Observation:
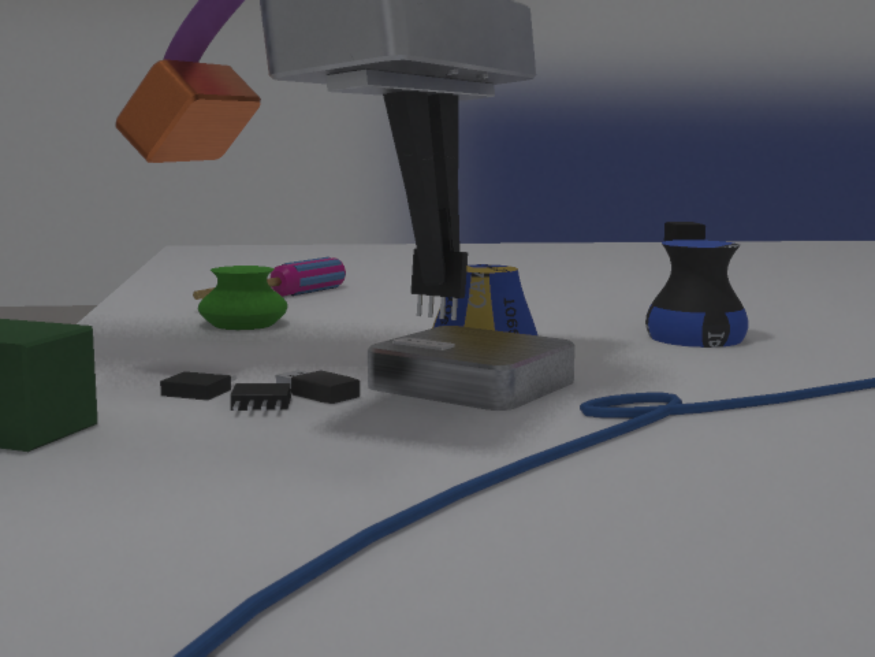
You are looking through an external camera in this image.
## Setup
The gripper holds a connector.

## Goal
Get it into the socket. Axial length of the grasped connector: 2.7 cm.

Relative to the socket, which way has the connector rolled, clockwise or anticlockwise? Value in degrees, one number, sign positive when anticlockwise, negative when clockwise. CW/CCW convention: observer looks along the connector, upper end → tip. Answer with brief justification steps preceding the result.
Across its tip, its midline runs from (417, 316) to (455, 320)
Matched to the socket, that would run from (419, 315) to (453, 320)
So it's rolled about 11° anticlockwise
Final answer: +11
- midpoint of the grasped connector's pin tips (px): (436, 318)
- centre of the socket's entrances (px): (423, 342)
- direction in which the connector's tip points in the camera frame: [-0.07, 0.99, 0.10]
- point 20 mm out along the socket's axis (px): (424, 294)
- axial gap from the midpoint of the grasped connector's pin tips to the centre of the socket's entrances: 10.6 mm
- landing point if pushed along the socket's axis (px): (436, 343)
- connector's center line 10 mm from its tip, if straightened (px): (436, 293)
